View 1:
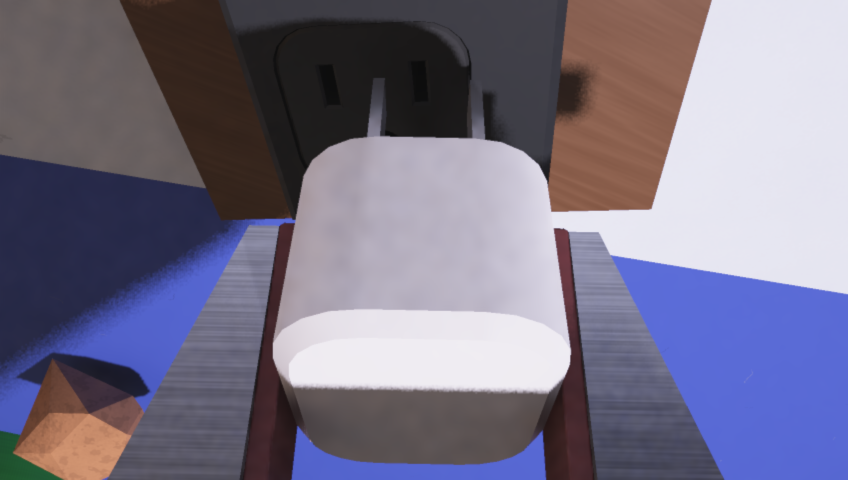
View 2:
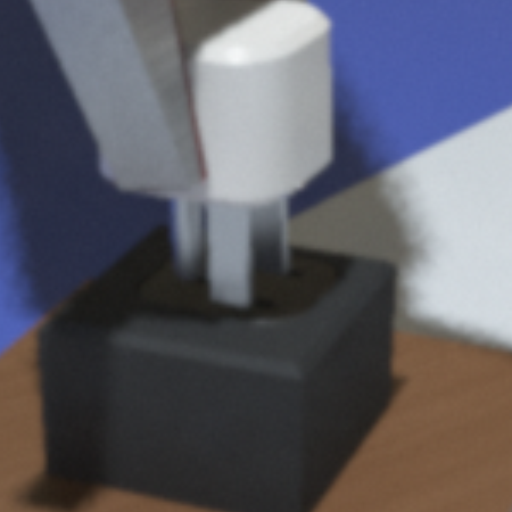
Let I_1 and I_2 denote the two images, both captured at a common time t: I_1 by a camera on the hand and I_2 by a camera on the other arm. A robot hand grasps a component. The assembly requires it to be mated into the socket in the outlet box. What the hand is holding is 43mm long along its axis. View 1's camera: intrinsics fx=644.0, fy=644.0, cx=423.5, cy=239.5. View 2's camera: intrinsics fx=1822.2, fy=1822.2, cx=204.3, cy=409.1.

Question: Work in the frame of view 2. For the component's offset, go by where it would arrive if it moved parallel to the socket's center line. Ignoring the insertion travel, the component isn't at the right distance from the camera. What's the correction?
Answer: Move it farther from the camera.
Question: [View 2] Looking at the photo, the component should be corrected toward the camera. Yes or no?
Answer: No
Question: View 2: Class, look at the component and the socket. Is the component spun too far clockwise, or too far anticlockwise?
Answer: clockwise
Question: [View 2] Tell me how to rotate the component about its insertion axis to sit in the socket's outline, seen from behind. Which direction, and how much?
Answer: Counterclockwise, 5 degrees
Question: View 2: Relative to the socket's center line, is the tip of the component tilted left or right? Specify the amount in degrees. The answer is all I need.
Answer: right, 2 deg
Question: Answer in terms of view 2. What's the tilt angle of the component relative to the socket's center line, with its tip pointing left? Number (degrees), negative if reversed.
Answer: -2
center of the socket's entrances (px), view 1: [379, 114]
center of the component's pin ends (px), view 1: [426, 125]
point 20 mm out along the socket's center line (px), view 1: [366, 216]
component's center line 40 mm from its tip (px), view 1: [420, 384]
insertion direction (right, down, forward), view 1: [0.03, -0.76, 0.65]
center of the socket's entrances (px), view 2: [238, 281]
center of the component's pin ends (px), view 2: [222, 282]
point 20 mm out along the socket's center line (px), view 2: [238, 166]
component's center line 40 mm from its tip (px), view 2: [210, 38]
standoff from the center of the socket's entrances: 0.003 m
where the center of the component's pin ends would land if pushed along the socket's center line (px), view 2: [222, 298]
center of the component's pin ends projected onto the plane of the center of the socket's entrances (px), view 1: [427, 112]
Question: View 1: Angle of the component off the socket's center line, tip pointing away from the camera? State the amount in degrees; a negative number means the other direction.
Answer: -2
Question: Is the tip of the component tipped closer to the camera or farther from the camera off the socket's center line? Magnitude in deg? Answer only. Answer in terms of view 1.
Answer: closer, 2 deg
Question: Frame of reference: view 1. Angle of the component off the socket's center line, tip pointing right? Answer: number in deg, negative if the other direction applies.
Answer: -1
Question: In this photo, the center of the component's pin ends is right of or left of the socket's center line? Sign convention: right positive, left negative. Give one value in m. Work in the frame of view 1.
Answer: 0.007
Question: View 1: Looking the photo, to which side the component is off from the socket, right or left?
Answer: Right
